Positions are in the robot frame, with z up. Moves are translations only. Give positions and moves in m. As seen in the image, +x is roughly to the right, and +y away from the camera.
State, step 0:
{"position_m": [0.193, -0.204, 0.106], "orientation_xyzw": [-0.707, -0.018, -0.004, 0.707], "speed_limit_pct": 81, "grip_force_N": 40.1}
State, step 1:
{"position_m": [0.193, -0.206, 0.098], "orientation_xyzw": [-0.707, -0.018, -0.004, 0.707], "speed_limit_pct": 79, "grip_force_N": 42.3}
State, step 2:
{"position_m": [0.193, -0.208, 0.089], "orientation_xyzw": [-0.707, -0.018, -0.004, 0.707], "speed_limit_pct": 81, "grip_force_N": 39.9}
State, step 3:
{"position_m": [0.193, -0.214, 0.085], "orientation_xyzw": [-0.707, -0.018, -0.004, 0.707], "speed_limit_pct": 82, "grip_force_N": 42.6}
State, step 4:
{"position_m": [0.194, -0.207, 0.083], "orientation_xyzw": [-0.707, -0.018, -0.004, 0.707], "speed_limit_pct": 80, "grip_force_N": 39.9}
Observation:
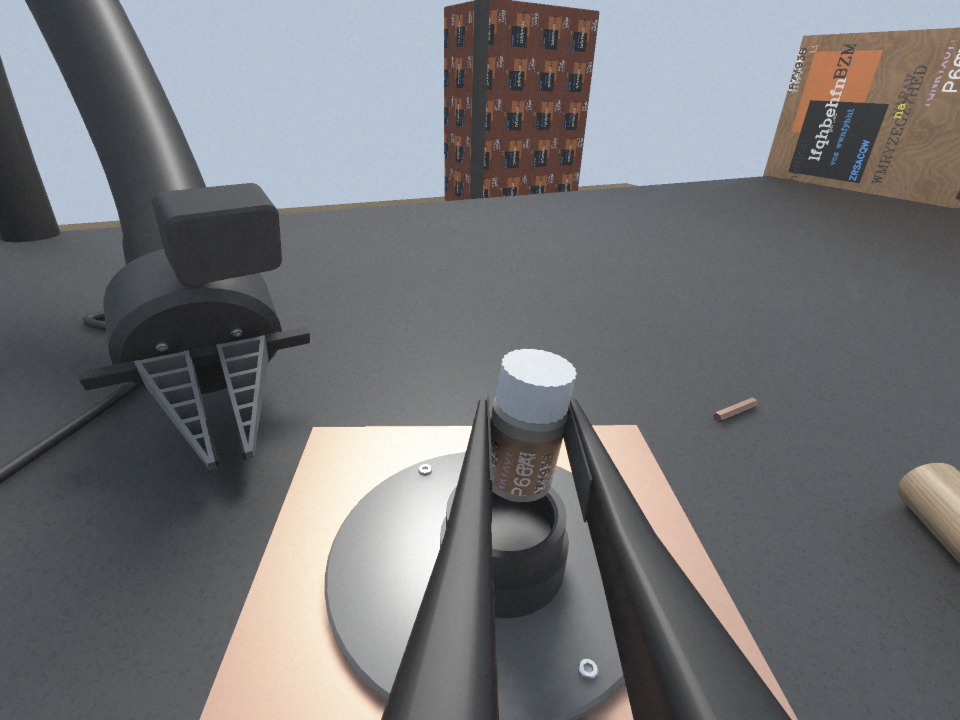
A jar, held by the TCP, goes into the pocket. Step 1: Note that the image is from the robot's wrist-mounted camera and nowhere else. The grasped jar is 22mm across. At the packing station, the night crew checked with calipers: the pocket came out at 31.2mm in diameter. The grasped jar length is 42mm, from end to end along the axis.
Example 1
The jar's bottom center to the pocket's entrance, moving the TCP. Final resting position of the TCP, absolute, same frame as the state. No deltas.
[0.191, -0.210, 0.074]

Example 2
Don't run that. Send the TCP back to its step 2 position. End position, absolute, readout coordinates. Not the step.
[0.193, -0.208, 0.089]

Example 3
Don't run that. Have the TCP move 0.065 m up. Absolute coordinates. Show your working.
Now at [0.194, -0.207, 0.083]
Move by [0.000, 0.000, 0.065]
x: 0.194 + 0.000 = 0.194
y: -0.207 + 0.000 = -0.207
z: 0.083 + 0.065 = 0.148
Answer: [0.194, -0.207, 0.148]
